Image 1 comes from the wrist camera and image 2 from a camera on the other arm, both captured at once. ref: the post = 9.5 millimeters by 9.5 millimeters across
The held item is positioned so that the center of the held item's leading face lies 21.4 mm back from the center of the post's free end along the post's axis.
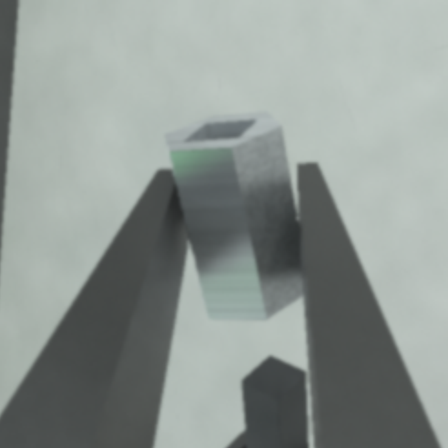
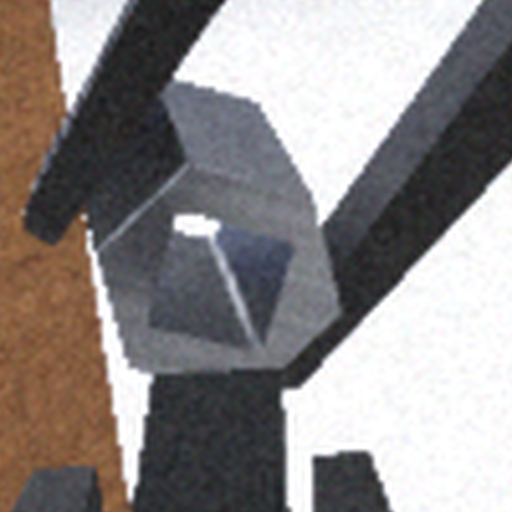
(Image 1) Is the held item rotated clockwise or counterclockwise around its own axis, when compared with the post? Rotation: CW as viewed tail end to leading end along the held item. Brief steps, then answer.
Across its leading end, its midline runs from (204, 293) to (307, 292)
Matched to the post, that would run from (214, 283) to (298, 303)
So it's rolled about 21° counterclockwise
=> Counterclockwise
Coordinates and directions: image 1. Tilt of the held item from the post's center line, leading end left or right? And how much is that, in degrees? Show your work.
Leading end at (254, 292)
30 mm back along its center line: (222, 133)
If it were straight, that would be at (244, 137)
The difference has a component of 22.4 px left
At about 6.18 px/mm, that's 22.4 / 6.18 = 3.6 mm
Its tail end leans asin(3.6 / 30) = 7° that way, so its leading end points right
=> 7° right
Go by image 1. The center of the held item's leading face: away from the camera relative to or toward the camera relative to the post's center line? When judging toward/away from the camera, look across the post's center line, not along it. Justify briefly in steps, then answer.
Image 1: leading end at (254, 292), post at (274, 376)
Image 2: leading end at (220, 284), post at (220, 431)
Let g be the gap along the axis, d the offset away from image 1's camera, and s the offset to the right in image 1
s ≈ -2.6 mm
In image 1 it looks 14.6 mm out along the axis: 0.76 g + 0.65 d + 0.01 s = 14.6
In image 2 it looks 11.9 mm out along the axis: 0.4 g - 0.77 d - 0.5 s = 11.9
Solving: g = 21.5 mm, d = -2.6 mm
=> Toward
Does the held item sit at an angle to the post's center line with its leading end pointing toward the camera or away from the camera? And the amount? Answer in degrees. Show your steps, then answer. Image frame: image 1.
If it were straight, the held item would be seen about 56° from end-on
It's seen about 62° from end-on
Its tail end leans 62 - 56 = 6° away from the camera, so its leading end points toward the camera
=> 6° toward
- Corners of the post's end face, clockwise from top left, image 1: (239, 381), (269, 354), (308, 371), (278, 400)
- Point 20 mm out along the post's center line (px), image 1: (269, 290)
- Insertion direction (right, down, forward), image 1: [0.02, 0.91, 0.42]
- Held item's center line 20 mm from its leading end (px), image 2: (191, 210)
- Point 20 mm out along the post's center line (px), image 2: (227, 332)
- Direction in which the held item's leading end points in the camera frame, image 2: [0.24, 0.41, -0.88]
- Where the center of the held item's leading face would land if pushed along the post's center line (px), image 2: (212, 385)
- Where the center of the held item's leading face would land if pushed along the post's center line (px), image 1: (261, 386)
